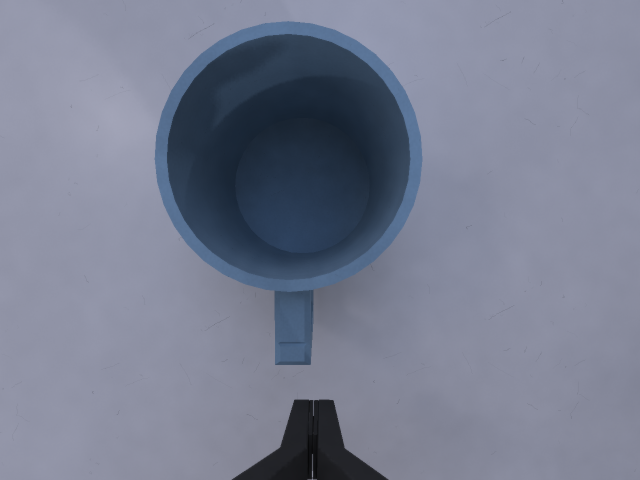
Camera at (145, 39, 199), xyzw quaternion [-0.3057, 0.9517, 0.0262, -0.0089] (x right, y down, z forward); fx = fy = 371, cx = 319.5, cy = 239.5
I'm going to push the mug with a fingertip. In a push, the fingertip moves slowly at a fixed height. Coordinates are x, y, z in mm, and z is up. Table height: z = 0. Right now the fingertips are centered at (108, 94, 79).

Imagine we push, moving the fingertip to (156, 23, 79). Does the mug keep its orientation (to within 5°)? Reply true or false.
false

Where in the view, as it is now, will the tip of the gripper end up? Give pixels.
(321, 158)

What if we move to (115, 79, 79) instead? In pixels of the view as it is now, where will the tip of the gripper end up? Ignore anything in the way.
(323, 372)

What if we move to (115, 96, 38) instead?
(300, 364)

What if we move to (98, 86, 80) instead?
(352, 419)

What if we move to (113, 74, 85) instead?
(337, 372)

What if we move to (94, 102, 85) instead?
(335, 475)
